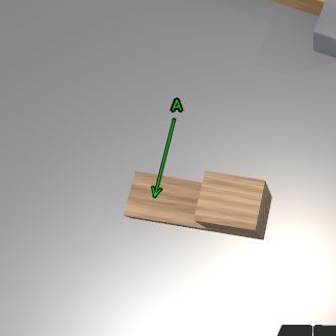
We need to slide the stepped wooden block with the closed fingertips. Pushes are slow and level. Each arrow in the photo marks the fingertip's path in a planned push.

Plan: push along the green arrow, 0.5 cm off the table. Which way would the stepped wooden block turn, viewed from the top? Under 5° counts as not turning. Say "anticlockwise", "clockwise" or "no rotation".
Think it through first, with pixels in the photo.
The push goes from (174, 119) to (154, 196).
In the photo, it goes mostly down.
The center of mass is at (218, 205). Projected to the push's height, it's at (222, 209).
The push's line passes left of the center of mass.
Pushing down, left of the center of mass, turns it counterclockwise.
Answer: anticlockwise
